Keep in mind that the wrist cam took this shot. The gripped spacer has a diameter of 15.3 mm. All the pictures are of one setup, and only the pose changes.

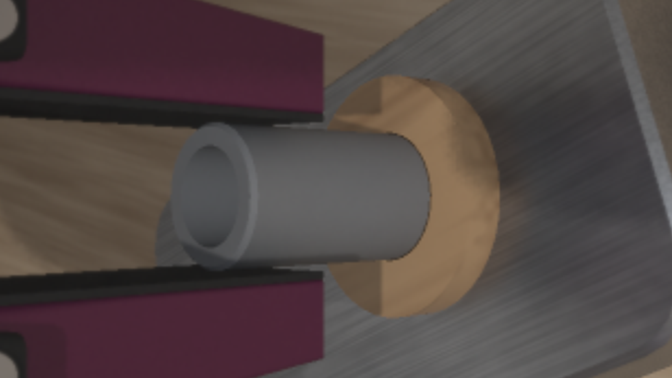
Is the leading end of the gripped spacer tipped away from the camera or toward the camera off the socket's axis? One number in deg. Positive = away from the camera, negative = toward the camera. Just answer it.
0

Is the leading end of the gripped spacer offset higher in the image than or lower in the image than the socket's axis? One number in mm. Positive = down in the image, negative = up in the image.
0.0

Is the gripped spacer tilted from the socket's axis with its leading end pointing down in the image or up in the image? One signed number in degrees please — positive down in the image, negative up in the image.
0

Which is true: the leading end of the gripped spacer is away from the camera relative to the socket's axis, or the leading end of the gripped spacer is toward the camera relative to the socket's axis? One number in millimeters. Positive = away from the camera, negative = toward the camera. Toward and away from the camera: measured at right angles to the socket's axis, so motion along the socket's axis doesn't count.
0.0
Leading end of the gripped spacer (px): (387, 196)

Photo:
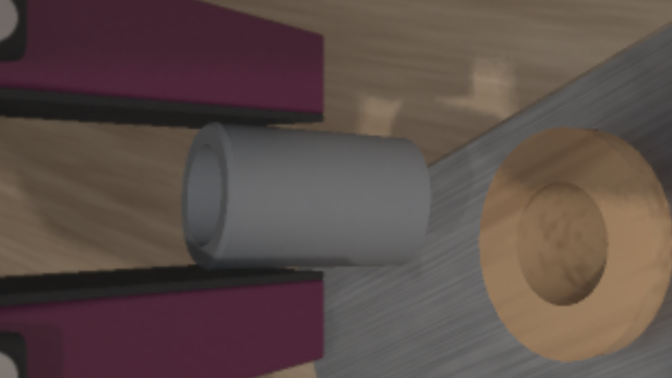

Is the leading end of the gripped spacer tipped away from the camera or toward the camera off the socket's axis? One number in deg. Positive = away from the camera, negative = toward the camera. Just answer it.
-11

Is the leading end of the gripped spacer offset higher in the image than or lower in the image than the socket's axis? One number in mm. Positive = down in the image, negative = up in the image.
-5.8

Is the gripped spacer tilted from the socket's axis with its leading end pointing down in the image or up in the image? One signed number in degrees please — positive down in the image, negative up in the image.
3

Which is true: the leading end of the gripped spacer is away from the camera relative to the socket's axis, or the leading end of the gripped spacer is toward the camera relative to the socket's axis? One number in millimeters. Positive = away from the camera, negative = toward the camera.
13.0
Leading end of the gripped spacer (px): (399, 201)

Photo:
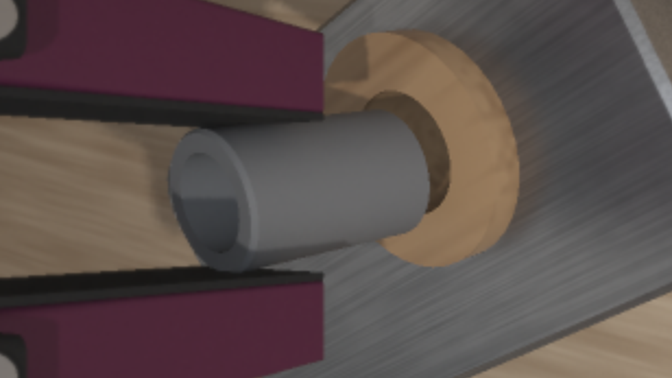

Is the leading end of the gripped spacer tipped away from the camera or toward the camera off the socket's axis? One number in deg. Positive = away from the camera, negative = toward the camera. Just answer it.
-2

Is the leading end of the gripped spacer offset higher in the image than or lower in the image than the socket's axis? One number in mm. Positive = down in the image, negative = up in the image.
1.7

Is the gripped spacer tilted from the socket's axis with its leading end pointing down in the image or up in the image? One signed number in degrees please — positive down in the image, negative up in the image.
5

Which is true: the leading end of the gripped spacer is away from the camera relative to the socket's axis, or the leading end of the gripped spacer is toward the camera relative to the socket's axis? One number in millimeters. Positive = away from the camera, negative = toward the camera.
0.7
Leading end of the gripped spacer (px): (386, 172)

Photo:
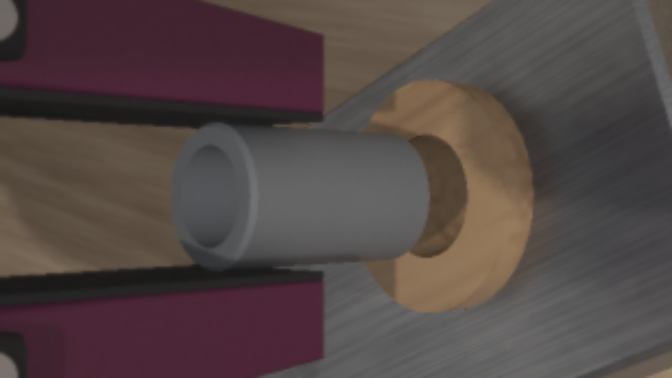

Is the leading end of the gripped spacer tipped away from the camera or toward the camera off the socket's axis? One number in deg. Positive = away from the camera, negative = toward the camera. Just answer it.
0

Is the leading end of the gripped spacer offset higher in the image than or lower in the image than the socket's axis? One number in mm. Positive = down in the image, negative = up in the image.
0.1

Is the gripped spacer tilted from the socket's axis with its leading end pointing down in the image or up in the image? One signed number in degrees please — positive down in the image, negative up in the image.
0

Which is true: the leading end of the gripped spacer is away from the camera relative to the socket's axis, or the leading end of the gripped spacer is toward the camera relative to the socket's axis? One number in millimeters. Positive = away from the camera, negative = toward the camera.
0.1
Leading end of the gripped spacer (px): (387, 196)

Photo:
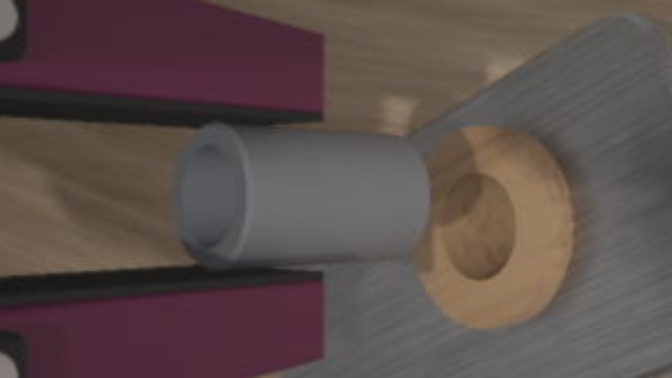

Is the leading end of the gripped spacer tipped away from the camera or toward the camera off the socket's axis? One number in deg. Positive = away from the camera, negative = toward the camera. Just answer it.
-2

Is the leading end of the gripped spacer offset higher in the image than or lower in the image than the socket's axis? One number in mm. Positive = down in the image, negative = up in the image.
-4.2

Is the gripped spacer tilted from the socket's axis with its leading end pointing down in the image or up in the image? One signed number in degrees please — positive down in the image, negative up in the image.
0

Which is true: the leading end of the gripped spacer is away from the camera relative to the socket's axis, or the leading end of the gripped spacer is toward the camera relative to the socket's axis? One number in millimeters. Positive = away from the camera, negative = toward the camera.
-8.3
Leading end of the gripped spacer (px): (389, 196)

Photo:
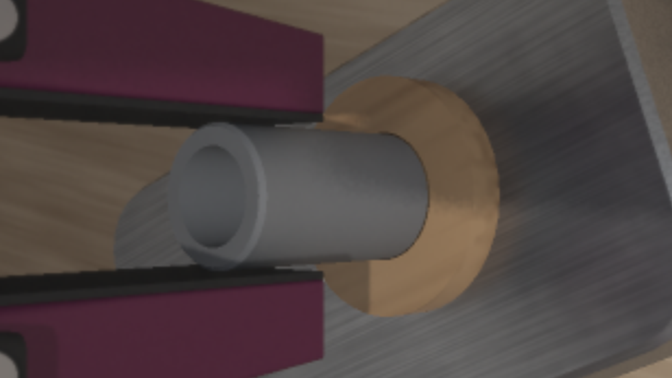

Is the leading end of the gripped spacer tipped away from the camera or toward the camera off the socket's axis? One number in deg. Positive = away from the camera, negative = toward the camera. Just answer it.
0

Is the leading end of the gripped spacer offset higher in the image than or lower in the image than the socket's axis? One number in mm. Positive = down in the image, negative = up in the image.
0.0

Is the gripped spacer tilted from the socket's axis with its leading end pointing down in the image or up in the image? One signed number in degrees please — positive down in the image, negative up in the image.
0

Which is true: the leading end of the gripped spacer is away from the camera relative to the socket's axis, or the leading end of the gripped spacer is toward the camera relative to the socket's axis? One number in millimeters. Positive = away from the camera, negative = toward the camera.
0.0
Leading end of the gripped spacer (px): (381, 196)
